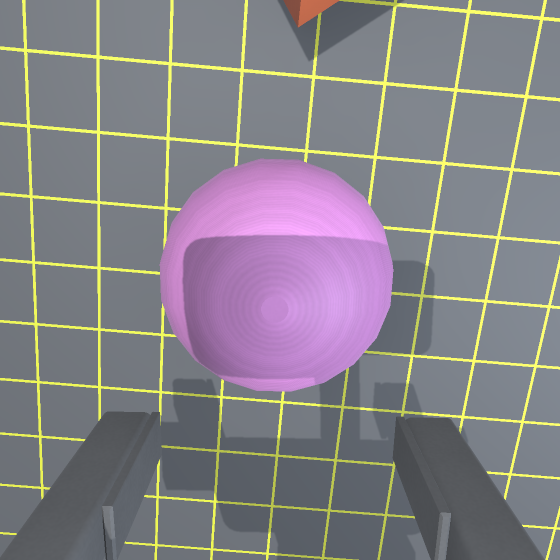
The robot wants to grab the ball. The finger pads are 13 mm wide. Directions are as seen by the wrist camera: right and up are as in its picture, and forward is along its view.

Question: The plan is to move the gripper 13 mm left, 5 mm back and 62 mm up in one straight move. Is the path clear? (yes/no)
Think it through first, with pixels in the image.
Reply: Path of the gripper's tip: (277, 434) to (225, 194)
Height above the table: 56 mm to 46 mm
After 27 mm, a finger hits the ball at (377, 317).
Answer: no
